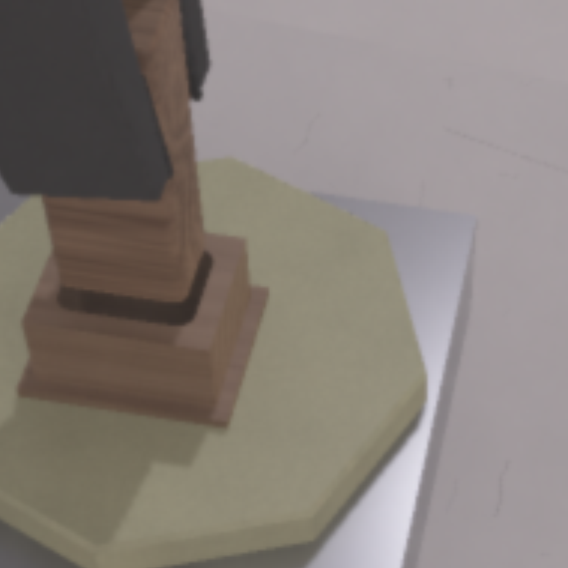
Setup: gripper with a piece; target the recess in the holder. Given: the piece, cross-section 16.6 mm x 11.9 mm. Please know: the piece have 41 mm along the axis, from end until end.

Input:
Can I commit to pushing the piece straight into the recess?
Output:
Yes. It's lined up and straight, so slide it straight in.

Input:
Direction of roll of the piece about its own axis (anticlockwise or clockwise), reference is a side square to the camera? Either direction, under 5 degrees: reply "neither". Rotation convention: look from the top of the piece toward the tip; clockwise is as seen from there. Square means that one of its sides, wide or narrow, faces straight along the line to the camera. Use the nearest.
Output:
Clockwise

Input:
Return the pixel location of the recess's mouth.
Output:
(136, 279)

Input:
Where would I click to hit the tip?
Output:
(133, 263)

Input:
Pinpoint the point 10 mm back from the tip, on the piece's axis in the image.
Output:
(124, 208)

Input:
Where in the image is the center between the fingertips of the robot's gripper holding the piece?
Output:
(115, 134)

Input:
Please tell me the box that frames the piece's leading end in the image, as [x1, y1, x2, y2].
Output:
[62, 224, 203, 303]

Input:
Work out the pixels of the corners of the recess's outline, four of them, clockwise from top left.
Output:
(83, 232), (217, 251), (191, 328), (52, 307)

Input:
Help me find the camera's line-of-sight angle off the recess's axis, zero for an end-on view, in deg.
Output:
42

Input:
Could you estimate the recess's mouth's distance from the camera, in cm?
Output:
22.8 cm

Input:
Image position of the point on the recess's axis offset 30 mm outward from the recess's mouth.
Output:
(107, 106)

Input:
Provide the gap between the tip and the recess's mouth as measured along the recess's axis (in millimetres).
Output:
3.1

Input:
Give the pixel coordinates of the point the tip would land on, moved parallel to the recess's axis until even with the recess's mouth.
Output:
(136, 279)

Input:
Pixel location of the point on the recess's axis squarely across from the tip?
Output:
(133, 263)

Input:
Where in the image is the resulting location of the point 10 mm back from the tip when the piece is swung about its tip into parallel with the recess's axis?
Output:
(124, 208)
